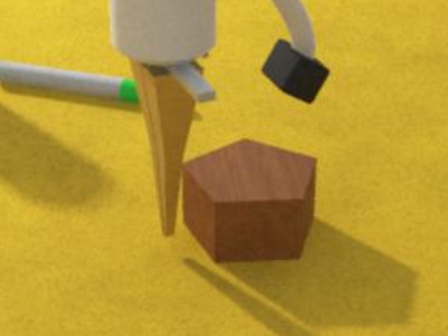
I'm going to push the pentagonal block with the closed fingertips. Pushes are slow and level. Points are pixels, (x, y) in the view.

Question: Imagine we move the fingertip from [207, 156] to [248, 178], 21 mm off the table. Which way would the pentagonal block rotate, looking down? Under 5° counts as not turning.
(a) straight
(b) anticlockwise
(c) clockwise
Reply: c

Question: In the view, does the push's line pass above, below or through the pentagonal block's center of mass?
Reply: Above it

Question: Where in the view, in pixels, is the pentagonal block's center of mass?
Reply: [251, 201]

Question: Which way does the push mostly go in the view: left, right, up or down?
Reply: right
